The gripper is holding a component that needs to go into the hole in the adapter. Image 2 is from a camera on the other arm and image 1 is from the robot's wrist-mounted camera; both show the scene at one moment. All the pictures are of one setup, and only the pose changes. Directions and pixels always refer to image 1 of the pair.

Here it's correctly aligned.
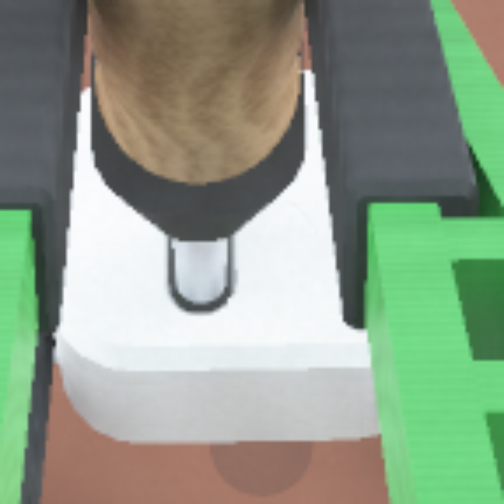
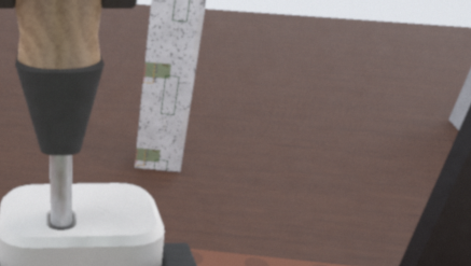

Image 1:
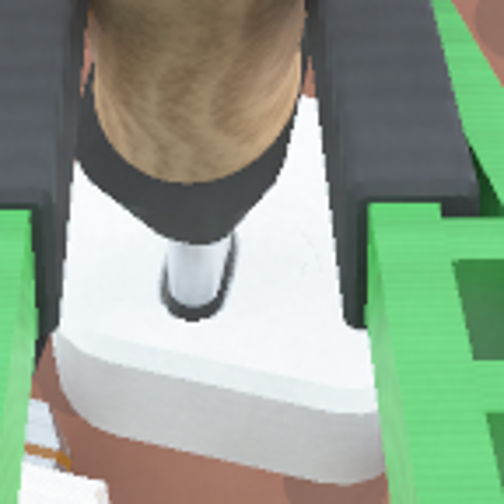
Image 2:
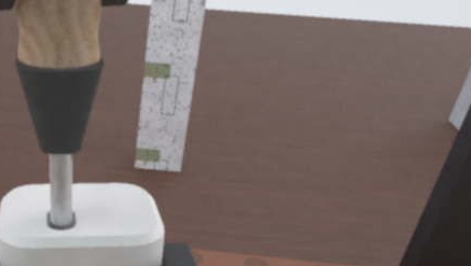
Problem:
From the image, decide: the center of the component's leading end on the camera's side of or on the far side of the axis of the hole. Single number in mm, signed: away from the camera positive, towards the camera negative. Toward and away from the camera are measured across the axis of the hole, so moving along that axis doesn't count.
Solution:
0.3
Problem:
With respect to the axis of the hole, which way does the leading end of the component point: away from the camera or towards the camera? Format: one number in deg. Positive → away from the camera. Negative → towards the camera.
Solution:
0

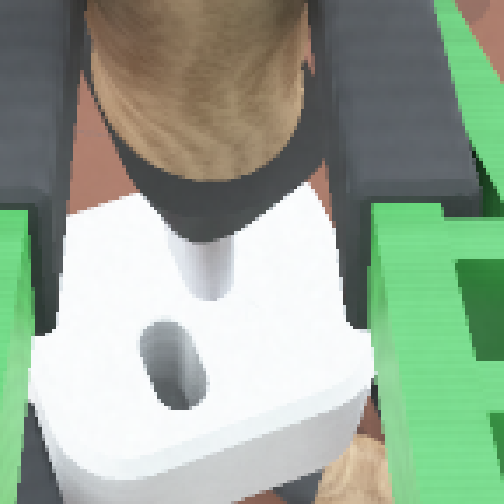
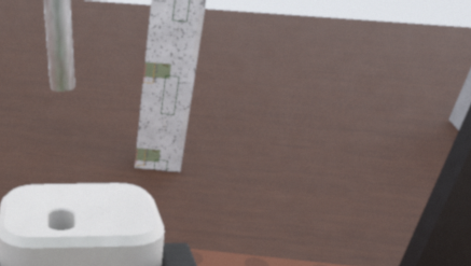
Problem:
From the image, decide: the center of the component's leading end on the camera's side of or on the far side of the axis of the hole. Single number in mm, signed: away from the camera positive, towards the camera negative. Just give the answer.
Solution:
-1.8
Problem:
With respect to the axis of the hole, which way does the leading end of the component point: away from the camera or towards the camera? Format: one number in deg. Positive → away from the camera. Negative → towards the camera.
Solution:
1

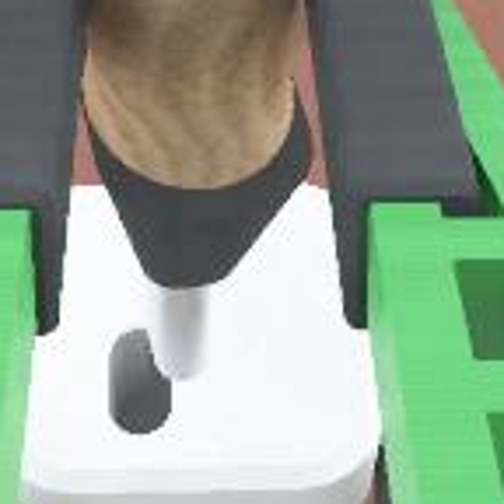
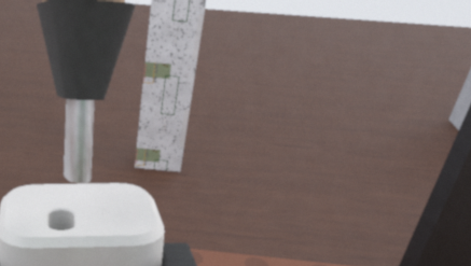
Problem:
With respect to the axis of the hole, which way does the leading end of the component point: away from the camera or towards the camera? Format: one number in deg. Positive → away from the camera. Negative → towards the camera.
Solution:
-11
